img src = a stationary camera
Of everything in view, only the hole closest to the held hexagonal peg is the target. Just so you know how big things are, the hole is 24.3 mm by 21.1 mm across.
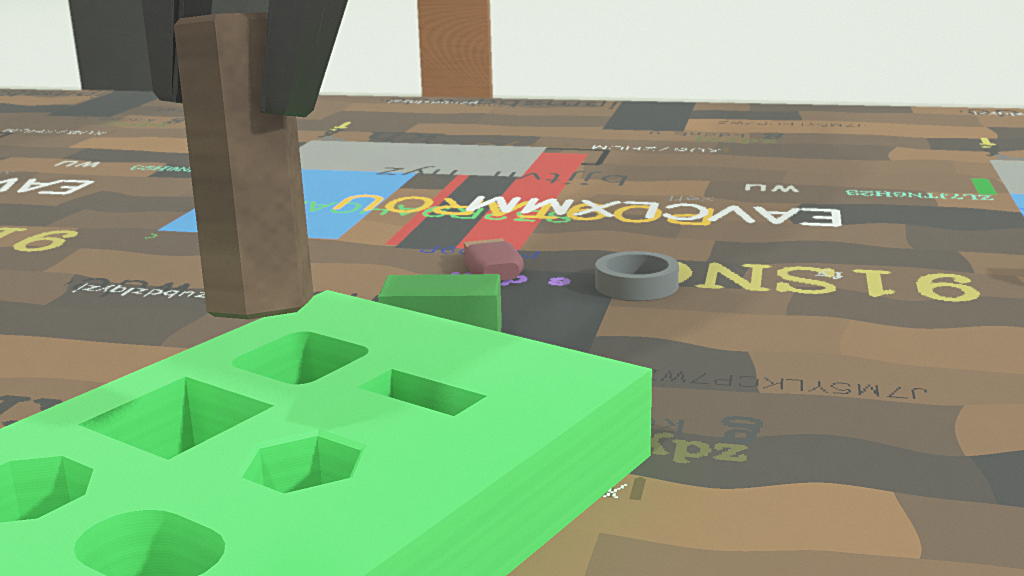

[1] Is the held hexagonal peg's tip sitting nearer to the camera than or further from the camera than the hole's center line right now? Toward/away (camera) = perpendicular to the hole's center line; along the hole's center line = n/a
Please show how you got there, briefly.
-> Bottom at (261, 309), hole at (302, 459)
Gap along the axis ≈ 30.4 mm
Pushed straight in, it lands at (276, 450)
Its miss has a component of 11.8 px further from the camera
Scale that way ≈ 2.31 px/mm
Offset = 11.8 / 2.31 = 5.1 mm
Answer: Further
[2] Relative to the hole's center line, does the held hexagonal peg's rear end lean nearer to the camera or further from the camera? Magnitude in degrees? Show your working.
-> If it were straight, the held hexagonal peg would be seen about 70° from end-on
It's seen about 80° from end-on
Its rear end leans 80 - 70 = 10° further from the camera, so its bottom points nearer to the camera
Answer: Further, 10°
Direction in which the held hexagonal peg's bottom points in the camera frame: [0.07, 0.98, 0.18]
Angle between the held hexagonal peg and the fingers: 11°
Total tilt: 10°
